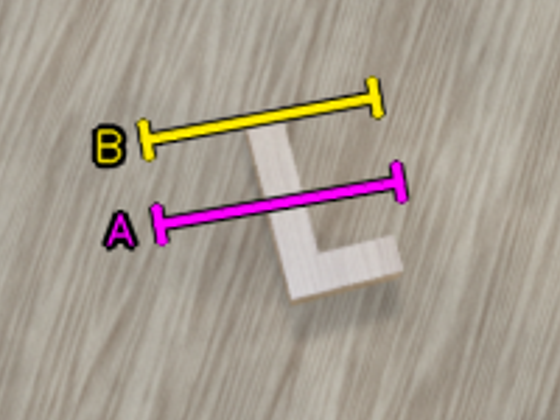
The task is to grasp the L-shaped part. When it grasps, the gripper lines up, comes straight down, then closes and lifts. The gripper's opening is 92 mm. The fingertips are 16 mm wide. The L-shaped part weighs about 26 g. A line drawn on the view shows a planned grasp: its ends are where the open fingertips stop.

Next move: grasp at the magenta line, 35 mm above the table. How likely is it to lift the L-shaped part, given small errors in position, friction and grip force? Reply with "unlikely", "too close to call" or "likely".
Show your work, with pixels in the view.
Open fingertips: (159, 224) and (399, 182)
Way in: clear.
Between the pads: nothing. They close 6 mm short of it.
Answer: unlikely
